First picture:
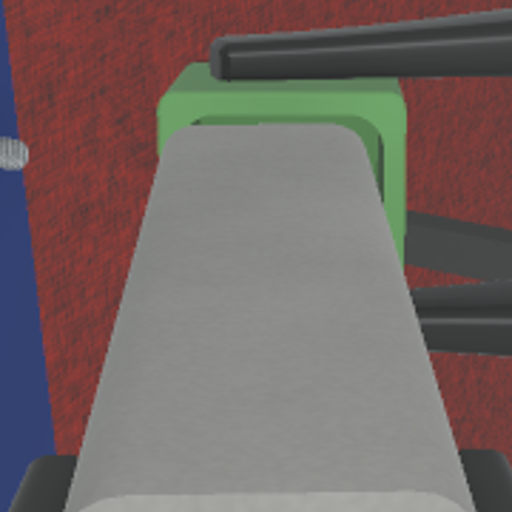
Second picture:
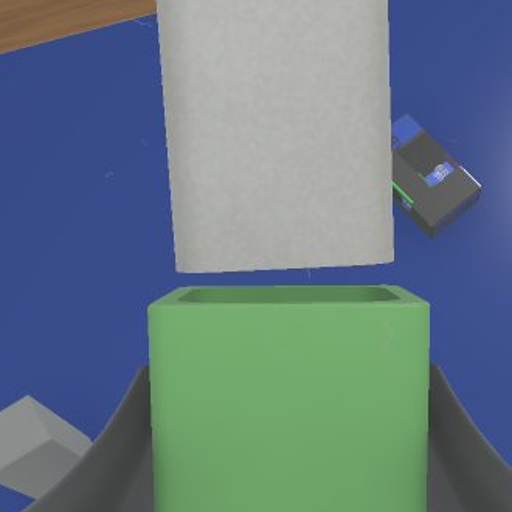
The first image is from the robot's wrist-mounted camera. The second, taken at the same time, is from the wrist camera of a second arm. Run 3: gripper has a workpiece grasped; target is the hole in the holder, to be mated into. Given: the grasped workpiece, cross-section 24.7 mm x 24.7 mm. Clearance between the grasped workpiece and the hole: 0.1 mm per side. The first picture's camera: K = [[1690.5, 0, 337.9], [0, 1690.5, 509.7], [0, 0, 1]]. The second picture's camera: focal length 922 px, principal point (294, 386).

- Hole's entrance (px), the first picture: (282, 217)
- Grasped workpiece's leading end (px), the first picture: (265, 227)
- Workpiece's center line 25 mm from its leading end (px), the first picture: (266, 281)
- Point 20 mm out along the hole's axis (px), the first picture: (277, 251)
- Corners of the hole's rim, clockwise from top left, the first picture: (178, 114), (384, 114), (382, 316), (184, 316)
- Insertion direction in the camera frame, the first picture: [0.00, -0.35, 0.94]
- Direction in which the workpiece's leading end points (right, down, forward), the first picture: [-0.04, -0.39, 0.92]
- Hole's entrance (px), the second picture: (288, 293)
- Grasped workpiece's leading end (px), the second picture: (285, 259)
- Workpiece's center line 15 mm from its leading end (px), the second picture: (279, 132)
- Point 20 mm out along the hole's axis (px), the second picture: (287, 122)
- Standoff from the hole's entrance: 4 mm
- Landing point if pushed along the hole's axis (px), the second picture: (285, 292)
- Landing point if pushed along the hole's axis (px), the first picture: (266, 220)
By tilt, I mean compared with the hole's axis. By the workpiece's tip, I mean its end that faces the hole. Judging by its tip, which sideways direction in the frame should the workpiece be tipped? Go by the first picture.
Right
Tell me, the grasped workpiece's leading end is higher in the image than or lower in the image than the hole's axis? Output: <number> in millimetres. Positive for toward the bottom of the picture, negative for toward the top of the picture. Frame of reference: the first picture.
0
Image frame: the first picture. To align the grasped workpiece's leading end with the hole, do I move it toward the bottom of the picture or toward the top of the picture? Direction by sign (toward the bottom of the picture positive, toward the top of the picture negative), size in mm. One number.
0
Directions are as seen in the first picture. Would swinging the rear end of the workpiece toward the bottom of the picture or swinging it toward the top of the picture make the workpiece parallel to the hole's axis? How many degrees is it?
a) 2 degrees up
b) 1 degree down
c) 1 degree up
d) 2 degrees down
a
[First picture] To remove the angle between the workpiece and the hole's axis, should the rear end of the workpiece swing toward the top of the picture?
Yes
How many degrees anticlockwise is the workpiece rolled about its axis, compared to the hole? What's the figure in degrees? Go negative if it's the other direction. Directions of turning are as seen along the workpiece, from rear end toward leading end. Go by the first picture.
0
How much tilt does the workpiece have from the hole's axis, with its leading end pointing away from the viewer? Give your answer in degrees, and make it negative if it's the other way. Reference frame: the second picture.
2
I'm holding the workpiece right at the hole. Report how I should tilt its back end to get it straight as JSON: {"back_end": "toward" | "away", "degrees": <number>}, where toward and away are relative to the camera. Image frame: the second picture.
{"back_end": "away", "degrees": 2}
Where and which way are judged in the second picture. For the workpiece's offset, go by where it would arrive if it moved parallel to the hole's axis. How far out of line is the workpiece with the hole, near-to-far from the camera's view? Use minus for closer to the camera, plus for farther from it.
+2 mm
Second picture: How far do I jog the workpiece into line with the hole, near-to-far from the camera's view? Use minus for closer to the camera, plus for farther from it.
-2 mm
